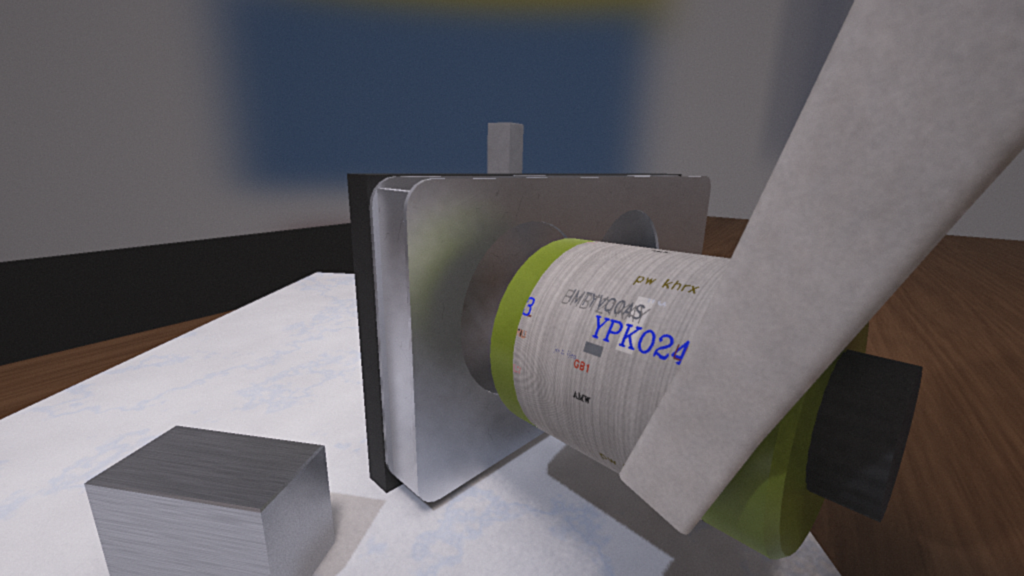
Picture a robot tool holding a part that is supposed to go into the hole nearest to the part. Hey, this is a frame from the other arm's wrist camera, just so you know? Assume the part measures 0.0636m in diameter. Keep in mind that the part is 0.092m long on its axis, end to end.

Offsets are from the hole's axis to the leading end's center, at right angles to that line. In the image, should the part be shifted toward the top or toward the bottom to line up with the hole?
Toward the top

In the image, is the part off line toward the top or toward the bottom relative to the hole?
Toward the bottom

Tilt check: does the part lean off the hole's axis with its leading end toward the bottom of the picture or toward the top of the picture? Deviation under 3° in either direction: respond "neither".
neither

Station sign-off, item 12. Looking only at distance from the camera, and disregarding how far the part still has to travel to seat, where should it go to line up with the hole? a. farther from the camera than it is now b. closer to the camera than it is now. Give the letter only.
a

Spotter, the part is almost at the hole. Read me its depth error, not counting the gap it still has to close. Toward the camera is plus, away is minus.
+6 mm

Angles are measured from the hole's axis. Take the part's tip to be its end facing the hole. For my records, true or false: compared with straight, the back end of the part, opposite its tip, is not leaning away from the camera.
True

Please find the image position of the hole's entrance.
(528, 310)

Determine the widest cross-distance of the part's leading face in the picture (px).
174 px

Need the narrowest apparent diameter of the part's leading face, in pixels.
110 px

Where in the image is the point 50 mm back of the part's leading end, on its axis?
(698, 376)

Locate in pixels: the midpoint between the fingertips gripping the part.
(720, 421)

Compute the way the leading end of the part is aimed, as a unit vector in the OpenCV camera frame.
[-0.68, -0.18, 0.71]

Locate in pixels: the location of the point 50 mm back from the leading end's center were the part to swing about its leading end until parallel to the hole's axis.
(702, 378)

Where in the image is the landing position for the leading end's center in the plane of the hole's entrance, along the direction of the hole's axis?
(516, 316)
